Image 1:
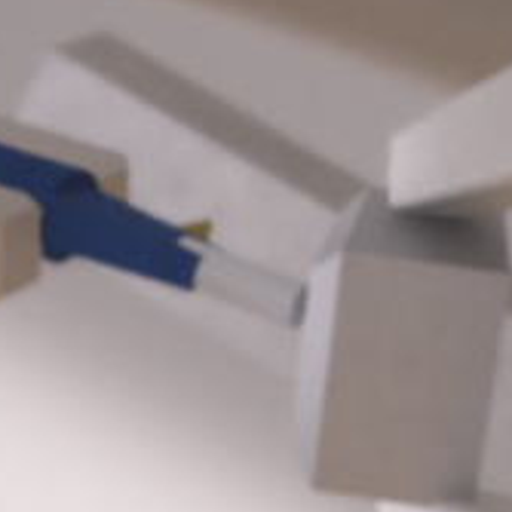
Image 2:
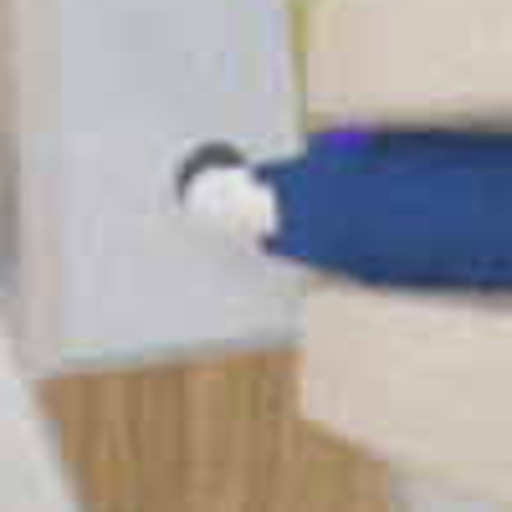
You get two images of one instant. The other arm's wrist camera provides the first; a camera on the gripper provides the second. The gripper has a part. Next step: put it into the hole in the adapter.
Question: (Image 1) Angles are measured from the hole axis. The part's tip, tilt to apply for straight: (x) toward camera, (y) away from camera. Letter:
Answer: y

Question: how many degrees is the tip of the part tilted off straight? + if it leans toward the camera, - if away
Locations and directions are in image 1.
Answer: +17°

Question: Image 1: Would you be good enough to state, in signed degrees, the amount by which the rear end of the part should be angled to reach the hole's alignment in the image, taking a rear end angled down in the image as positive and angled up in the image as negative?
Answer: +12°

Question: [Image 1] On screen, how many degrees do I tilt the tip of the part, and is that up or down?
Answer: 12°, up

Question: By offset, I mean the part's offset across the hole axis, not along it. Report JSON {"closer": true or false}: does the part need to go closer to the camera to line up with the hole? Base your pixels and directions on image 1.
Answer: {"closer": false}

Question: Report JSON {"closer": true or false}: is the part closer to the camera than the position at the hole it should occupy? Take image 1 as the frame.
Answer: {"closer": true}

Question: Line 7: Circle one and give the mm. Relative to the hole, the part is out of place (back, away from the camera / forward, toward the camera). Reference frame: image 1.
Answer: Forward, toward the camera, 1.0 mm
